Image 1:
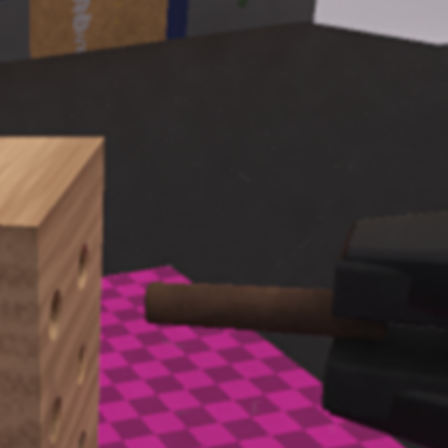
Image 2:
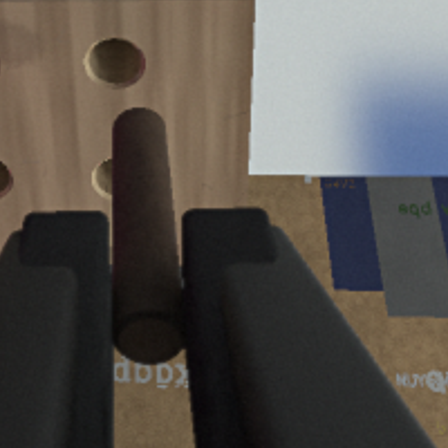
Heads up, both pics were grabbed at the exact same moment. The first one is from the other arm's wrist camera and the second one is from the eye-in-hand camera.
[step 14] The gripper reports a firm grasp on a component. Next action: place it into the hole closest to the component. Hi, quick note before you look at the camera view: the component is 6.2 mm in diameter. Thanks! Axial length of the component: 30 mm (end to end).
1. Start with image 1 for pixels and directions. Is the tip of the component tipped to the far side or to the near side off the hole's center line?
Far side

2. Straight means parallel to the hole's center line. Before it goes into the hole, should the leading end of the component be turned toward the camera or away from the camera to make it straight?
toward

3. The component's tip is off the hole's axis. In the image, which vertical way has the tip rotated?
Down

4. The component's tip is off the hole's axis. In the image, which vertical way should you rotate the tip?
Up

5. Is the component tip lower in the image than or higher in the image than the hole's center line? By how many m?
Higher, 0.003 m

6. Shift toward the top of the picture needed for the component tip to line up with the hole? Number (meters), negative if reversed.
-0.003

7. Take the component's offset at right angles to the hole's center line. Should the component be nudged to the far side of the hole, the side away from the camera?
Yes

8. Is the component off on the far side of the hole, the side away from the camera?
No
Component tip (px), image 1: (146, 302)
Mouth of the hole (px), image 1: (55, 315)
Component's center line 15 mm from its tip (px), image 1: (261, 309)
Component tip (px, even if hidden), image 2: (138, 127)
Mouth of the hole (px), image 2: (114, 63)
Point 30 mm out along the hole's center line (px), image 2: (102, 231)
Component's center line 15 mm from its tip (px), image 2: (143, 217)
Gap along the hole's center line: 0.013 m
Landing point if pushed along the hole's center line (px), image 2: (140, 64)
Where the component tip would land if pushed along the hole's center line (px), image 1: (55, 294)

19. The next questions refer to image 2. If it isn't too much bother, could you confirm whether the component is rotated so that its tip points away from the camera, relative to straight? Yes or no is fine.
Yes
